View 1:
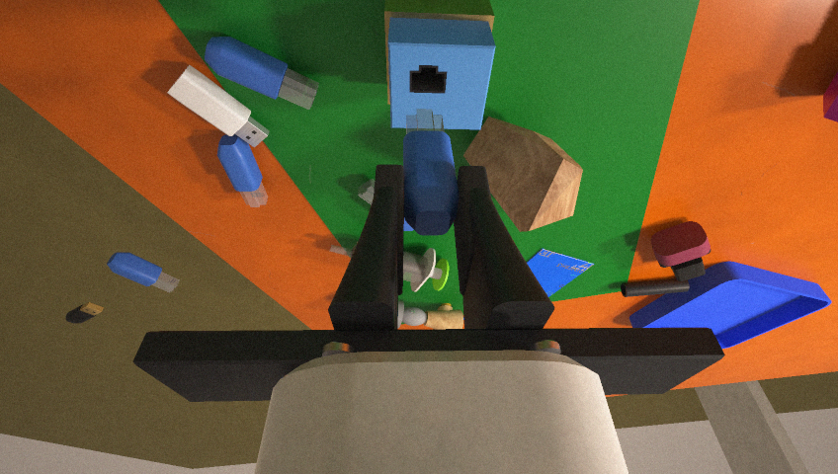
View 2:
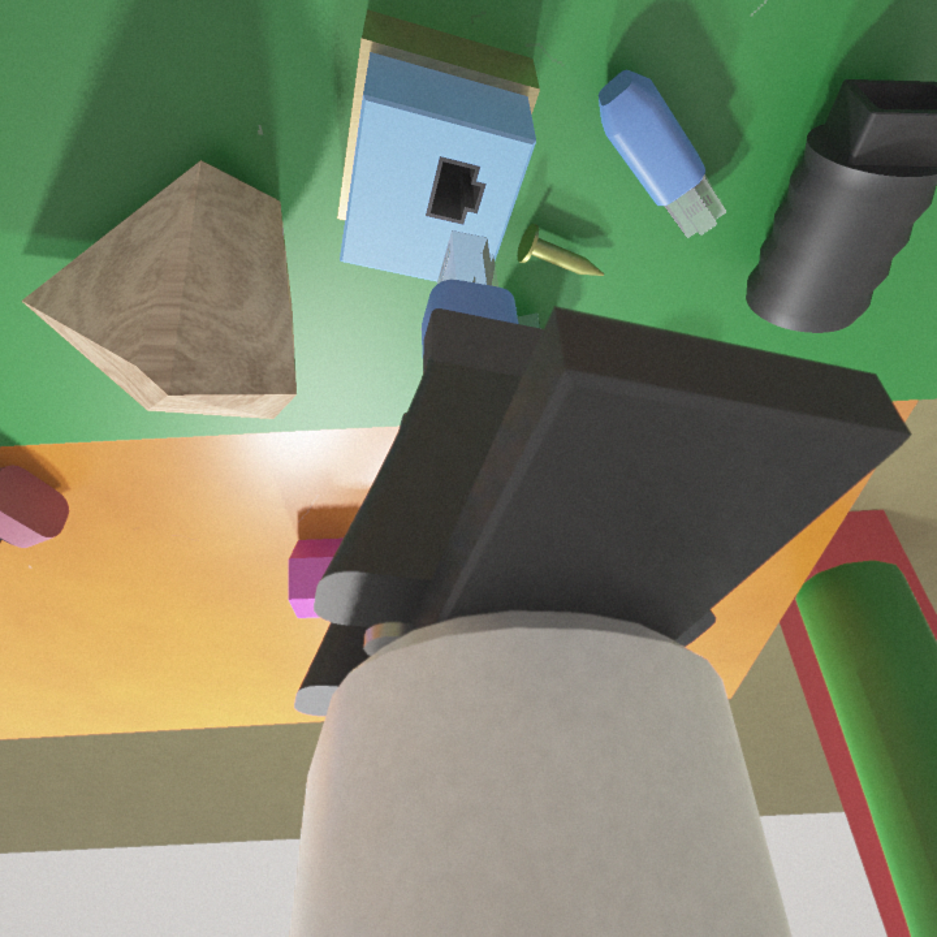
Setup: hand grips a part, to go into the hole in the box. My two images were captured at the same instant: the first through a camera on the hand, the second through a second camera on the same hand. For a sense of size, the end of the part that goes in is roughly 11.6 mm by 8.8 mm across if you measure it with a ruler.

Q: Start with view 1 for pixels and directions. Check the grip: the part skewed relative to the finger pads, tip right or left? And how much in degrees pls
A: left, 2 deg

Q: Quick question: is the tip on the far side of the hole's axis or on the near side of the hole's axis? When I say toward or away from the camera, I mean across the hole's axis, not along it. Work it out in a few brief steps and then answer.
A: View 1: tip at (423, 123), hole at (427, 82)
View 2: tip at (461, 259), hole at (452, 191)
Let g be the gap along the axis, d the offset away from view 1's camera, and s the offset to the right in view 1
s ≈ -2.1 mm
In view 1 it looks 12.6 mm out along the axis: 0.49 g + 0.87 d + 0.01 s = 12.6
In view 2 it looks 11.7 mm out along the axis: 0.48 g - 0.16 d + 0.86 s = 11.7
Solving: g = 27.8 mm, d = -1.1 mm
=> near side

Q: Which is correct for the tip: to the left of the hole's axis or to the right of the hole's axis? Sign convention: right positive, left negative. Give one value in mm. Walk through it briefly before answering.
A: Tip at (423, 123), hole at (427, 82)
Gap along the axis ≈ 27.6 mm
Pushed straight in, it lands at (422, 79)
Its miss has a component of 5.6 px left
Scale that way ≈ 2.66 px/mm
Offset = 5.6 / 2.66 = 2.1 mm
=> -2.1

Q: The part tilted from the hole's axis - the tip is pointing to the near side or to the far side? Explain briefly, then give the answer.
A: If it were straight, the part would be seen about 35° from end-on
It's seen about 32° from end-on
Its tail end leans 35 - 32 = 3° to the near side, so its tip points to the far side
=> far side
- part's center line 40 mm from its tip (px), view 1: (431, 207)
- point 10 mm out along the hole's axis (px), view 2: (452, 217)
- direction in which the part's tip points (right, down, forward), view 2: [-0.08, -0.80, 0.59]
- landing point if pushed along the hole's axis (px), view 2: (458, 183)
